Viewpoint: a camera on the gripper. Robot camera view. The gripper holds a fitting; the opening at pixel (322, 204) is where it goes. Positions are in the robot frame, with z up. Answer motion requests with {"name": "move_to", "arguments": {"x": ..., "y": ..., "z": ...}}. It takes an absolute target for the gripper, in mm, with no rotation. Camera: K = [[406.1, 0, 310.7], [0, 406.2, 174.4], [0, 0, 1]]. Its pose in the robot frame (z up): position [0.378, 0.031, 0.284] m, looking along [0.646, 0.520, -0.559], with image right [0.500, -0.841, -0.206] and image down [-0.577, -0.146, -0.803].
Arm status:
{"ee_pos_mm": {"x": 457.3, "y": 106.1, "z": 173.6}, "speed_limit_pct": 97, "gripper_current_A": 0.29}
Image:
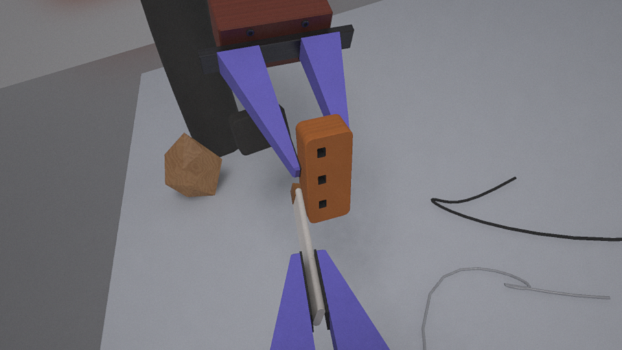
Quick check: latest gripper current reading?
0.29 A
